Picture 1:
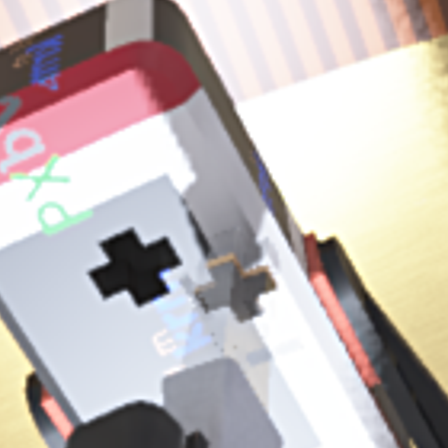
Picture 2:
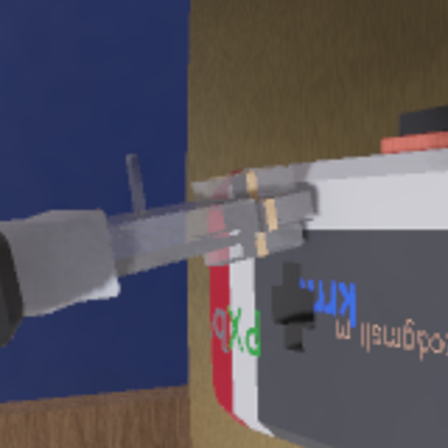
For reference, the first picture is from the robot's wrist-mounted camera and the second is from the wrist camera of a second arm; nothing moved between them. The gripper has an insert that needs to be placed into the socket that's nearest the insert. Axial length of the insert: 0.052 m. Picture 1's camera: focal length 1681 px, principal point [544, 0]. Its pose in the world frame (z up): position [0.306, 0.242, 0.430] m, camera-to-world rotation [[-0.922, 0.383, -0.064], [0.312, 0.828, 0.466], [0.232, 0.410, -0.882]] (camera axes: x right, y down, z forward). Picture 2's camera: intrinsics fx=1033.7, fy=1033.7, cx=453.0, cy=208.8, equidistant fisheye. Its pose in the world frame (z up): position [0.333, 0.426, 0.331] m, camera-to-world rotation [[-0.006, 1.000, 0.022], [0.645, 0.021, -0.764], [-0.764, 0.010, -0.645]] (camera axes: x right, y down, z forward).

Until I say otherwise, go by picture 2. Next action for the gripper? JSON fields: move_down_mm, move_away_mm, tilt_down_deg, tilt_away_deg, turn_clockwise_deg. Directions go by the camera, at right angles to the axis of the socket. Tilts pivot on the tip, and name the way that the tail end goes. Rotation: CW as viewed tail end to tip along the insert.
{"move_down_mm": 10.3, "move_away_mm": 3.6, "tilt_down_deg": -10, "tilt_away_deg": 5, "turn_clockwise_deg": -1}

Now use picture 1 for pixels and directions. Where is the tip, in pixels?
[239, 257]

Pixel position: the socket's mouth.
[135, 268]

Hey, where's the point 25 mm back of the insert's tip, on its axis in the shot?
[222, 431]

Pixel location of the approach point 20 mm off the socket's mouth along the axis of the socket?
[135, 377]

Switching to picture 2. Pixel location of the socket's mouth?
[292, 306]

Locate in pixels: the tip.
[290, 205]

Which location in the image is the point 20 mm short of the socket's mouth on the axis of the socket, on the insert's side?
[108, 317]

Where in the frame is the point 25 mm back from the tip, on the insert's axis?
[58, 256]

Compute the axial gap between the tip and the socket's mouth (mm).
1.8 mm

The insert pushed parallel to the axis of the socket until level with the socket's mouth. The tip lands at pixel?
[305, 205]

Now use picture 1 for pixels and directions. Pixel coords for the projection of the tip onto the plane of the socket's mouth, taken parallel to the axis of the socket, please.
[238, 249]
